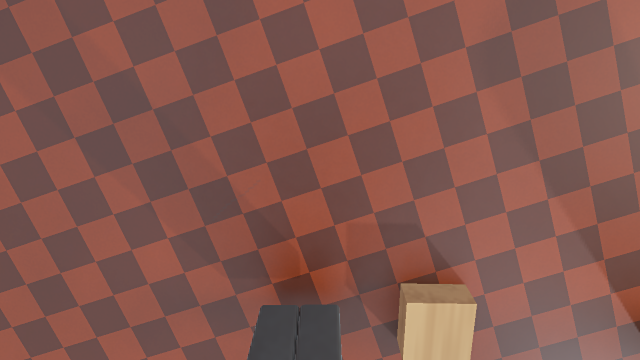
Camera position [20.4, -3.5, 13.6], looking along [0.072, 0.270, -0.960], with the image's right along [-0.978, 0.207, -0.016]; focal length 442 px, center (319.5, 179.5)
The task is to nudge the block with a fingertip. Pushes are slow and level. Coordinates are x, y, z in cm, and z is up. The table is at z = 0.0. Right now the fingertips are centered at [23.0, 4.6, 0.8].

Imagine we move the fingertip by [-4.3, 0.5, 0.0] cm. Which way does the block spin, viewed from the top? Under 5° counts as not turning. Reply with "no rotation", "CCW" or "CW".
CW
